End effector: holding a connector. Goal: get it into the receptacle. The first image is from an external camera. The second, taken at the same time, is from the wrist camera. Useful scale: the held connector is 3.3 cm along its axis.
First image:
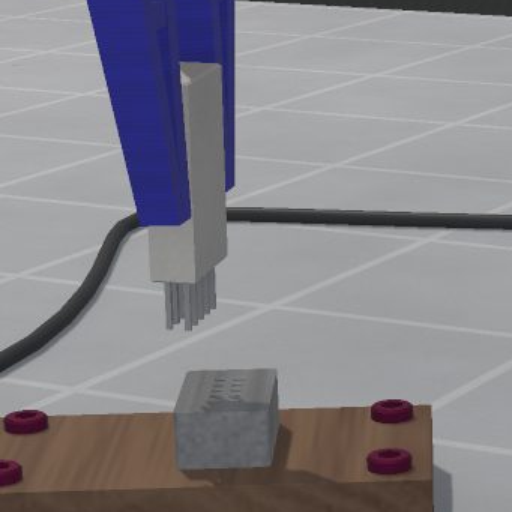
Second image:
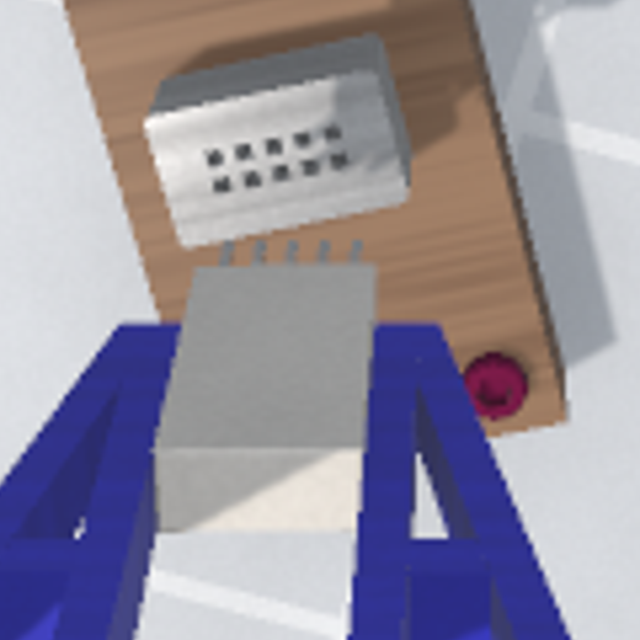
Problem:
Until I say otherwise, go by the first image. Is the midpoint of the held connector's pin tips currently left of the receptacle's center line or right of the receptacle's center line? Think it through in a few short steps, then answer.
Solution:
Tip at [191, 318], receptacle at [226, 390]
Gap along the axis ≈ 10.4 mm
Pushed straight in, it lands at [196, 393]
Its miss has a component of 30.7 px left
Scale that way ≈ 7.55 px/mm
Offset = 30.7 / 7.55 = 4.1 mm
Answer: left
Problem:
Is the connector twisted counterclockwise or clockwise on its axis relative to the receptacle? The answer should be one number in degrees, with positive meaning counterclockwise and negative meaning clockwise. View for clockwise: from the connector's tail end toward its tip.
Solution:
-13
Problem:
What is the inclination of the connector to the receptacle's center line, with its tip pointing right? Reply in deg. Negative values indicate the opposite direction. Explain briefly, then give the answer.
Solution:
Tip at [191, 318]
30 mm back along its center line: [183, 95]
If it were straight, that would be at [178, 94]
The difference has a component of 4.1 px right
At about 7.85 px/mm, that's 4.1 / 7.85 = 0.5 mm
Its tail end leans asin(0.5 / 30) = 1° that way, so its tip points left
Answer: -1
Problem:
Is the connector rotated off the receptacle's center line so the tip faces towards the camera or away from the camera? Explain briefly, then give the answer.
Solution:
Tip at [191, 318]
30 mm back along its center line: [183, 95]
If it were straight, that would be at [178, 94]
The difference has a component of 1.3 px towards the camera
At about 1.29 px/mm, that's 1.3 / 1.29 = 1.0 mm
Its tail end leans asin(1.0 / 30) = 2° that way, so its tip points away from the camera
Answer: away
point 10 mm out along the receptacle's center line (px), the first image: [222, 318]
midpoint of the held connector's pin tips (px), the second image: [292, 259]
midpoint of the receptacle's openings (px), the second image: [277, 160]
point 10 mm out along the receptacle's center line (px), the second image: [264, 216]
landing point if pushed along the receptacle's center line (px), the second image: [304, 198]
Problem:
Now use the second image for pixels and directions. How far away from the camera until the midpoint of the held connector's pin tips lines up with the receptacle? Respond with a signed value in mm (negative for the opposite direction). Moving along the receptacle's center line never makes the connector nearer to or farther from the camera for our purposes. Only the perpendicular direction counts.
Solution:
-3.0
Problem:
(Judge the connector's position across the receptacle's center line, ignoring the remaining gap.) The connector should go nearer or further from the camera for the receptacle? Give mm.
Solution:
Nearer, 3.0 mm.
